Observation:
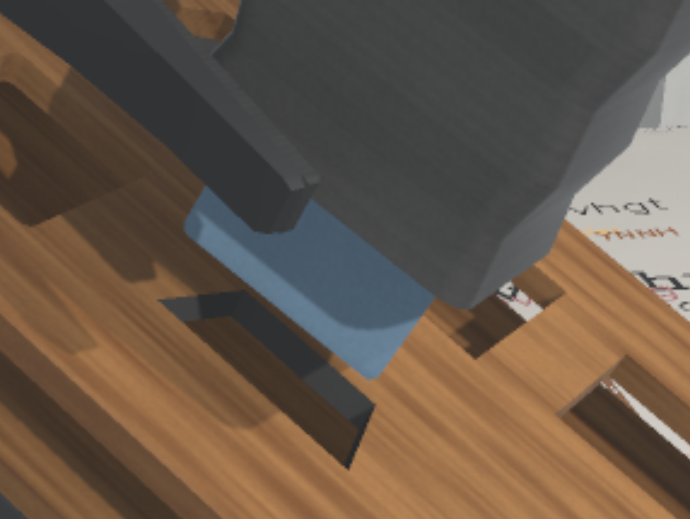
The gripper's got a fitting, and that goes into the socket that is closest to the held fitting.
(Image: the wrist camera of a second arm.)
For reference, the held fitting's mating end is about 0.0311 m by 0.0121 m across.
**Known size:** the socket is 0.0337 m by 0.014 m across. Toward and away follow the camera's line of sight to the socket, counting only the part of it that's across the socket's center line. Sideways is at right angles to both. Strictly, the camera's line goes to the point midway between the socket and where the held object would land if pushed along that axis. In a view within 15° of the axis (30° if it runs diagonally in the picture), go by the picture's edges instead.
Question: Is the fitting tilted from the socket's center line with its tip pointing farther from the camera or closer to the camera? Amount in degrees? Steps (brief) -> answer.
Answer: If it were straight, the fitting would be seen about 55° from end-on
It's seen about 66° from end-on
Its back end leans 66 - 55 = 11° farther from the camera, so its tip points closer to the camera
Answer: closer, 11°
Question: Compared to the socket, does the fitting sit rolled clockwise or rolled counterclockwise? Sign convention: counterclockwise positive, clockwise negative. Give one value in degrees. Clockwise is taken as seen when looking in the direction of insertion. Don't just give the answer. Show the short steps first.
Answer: Across its tip, its midline runs from [207, 226] to [383, 367]
Matched to the socket, that would run from [211, 225] to [380, 369]
So it's rolled about 4° counterclockwise
Answer: +4
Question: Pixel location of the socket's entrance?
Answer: [281, 365]
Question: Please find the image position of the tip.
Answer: [294, 296]
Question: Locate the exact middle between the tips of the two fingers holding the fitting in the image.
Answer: [439, 170]
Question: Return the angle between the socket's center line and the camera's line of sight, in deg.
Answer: 53°
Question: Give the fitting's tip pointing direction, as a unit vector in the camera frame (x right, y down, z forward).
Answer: [-0.47, 0.68, 0.56]
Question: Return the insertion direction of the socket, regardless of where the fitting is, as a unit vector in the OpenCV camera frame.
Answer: [-0.37, 0.60, 0.71]
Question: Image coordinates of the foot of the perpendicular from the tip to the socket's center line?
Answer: [314, 309]
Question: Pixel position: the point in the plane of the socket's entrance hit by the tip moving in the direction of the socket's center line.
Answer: [261, 352]
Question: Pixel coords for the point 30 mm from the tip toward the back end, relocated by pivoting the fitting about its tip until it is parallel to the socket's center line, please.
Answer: [406, 105]
